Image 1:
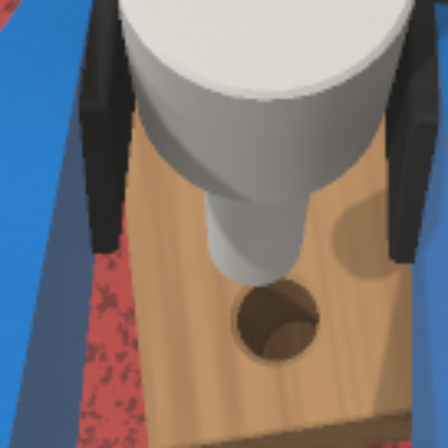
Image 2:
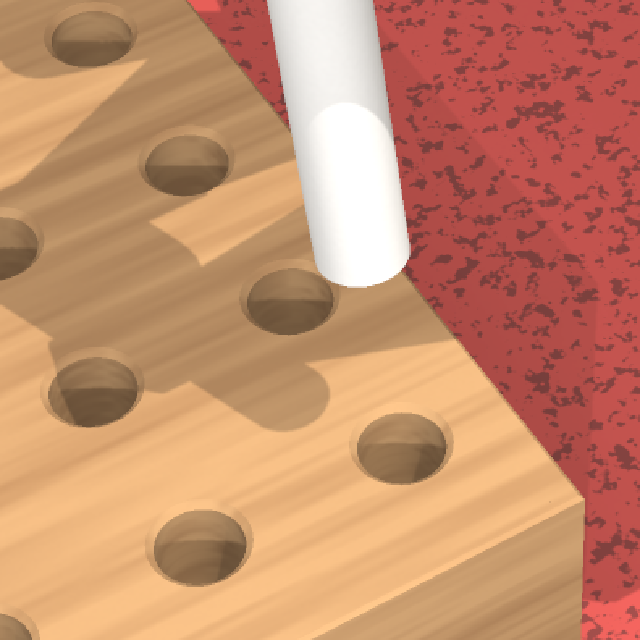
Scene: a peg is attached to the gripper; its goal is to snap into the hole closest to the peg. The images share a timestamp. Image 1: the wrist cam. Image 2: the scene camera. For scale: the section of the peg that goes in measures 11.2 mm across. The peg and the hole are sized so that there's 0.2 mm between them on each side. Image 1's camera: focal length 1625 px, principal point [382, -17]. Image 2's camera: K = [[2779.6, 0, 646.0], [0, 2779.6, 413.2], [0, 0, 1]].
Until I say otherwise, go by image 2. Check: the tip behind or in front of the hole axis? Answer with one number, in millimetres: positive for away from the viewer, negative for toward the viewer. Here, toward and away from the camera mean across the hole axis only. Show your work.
Tip at [363, 257], hole at [401, 443]
Gap along the axis ≈ 37.6 mm
Pushed straight in, it lands at [376, 450]
Its miss has a component of 5.3 px toward the viewer
Scale that way ≈ 6.18 px/mm
Offset = 5.3 / 6.18 = 0.9 mm
=> -0.9
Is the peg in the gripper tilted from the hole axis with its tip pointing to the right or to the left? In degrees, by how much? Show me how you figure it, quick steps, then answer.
Tip at [363, 257]
30 mm back along its center line: [330, 62]
If it were straight, that would be at [350, 76]
The difference has a component of 19.5 px to the left
At about 9.18 px/mm, that's 19.5 / 9.18 = 2.1 mm
Its back end leans asin(2.1 / 30) = 4° that way, so its tip points to the right
=> right, 4°
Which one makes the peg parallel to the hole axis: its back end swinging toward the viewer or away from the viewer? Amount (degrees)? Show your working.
Tip at [363, 257]
30 mm back along its center line: [330, 62]
If it were straight, that would be at [350, 76]
The difference has a component of 16.3 px away from the viewer
At about 6.5 px/mm, that's 16.3 / 6.5 = 2.5 mm
Its back end leans asin(2.5 / 30) = 5° that way, so its tip points toward the viewer
=> toward, 5°
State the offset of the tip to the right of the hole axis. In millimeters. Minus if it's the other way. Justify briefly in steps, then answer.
Tip at [363, 257], hole at [401, 443]
Gap along the axis ≈ 37.6 mm
Pushed straight in, it lands at [376, 450]
Its miss has a component of 25.8 px to the left
Scale that way ≈ 7.81 px/mm
Offset = 25.8 / 7.81 = 3.3 mm
=> -3.3
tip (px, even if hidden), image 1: [255, 240]
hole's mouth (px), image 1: [277, 318]
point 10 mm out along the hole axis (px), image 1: [271, 306]
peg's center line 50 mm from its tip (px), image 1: [260, 108]
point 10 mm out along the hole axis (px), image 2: [398, 395]
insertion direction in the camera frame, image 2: [-0.04, 0.62, 0.79]
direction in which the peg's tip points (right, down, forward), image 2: [0.04, 0.67, 0.74]
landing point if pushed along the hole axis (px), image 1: [279, 294]
